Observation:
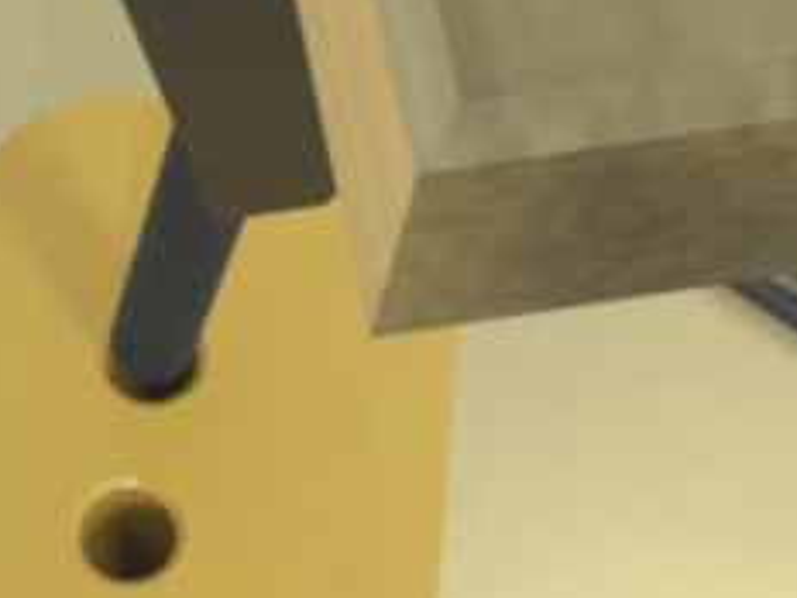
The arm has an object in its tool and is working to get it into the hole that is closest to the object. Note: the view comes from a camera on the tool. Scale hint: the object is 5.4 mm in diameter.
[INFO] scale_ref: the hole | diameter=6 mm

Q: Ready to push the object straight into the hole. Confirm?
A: Not yet. Swing the object's top 8° left, pivoting on its tip. Then push it straight in.
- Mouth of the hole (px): [150, 355]
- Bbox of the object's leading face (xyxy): [115, 311, 186, 378]
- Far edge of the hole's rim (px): [149, 311]
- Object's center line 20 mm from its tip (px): [198, 207]
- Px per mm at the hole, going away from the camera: 14.8
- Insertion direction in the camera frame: [0.06, 0.45, 0.89]
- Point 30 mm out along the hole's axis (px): [142, 132]
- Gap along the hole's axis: 0.0017 m
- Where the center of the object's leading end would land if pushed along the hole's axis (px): [151, 355]
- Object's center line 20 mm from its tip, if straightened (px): [146, 201]
